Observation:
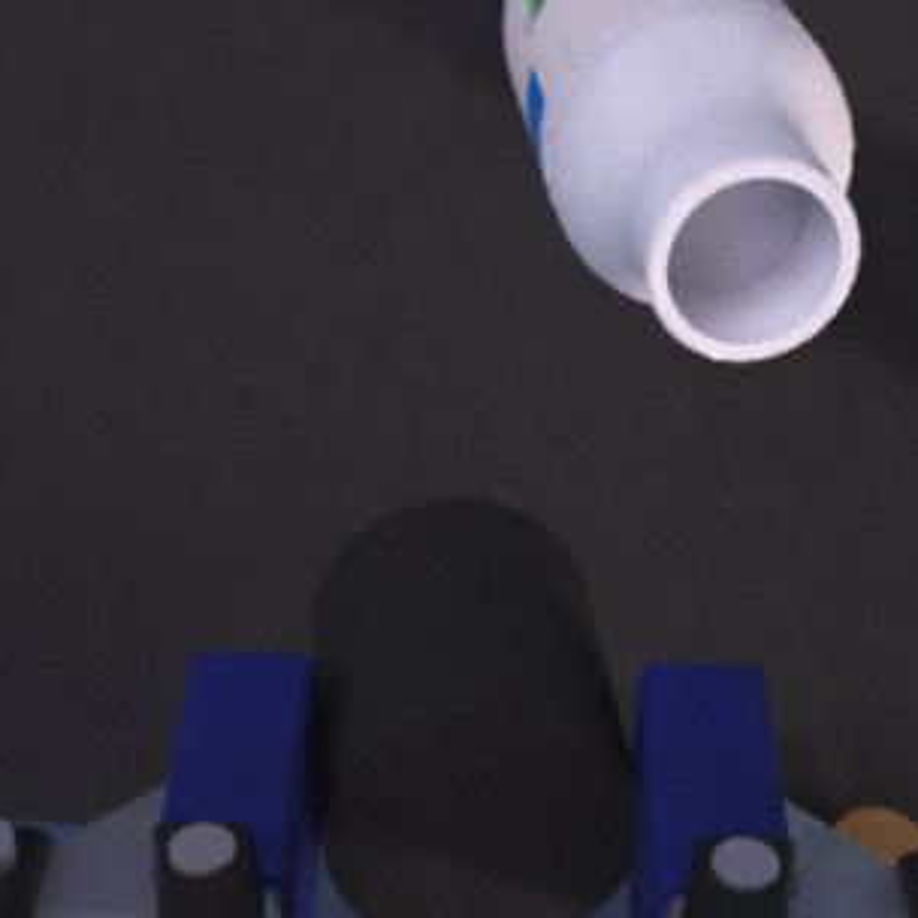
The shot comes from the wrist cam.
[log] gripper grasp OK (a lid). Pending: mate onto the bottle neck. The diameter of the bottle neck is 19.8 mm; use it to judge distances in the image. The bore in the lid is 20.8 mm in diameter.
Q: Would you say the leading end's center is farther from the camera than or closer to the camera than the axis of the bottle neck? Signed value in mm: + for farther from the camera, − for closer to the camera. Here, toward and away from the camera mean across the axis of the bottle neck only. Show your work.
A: Leading end at [452, 617], bottle neck at [753, 263]
Gap along the axis ≈ 20.9 mm
Pushed straight on, it lands at [435, 499]
Its miss has a component of 125.3 px farther from the camera
Scale that way ≈ 9.41 px/mm
Offset = 125.3 / 9.41 = 13.3 mm
Final answer: +13.3
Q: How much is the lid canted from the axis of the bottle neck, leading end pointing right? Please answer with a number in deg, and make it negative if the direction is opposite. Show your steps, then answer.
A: Leading end at [452, 617]
30 mm back along its center line: [483, 835]
If it were straight, that would be at [483, 835]
The difference has a component of 0.0 px right
At about 13.0 px/mm, that's 0.0 / 13.0 = 0.0 mm
Its tail end leans asin(0.0 / 30) = 0° that way
Final answer: 0
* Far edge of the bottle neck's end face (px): [775, 356]
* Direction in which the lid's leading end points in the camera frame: [-0.09, -0.60, 0.79]
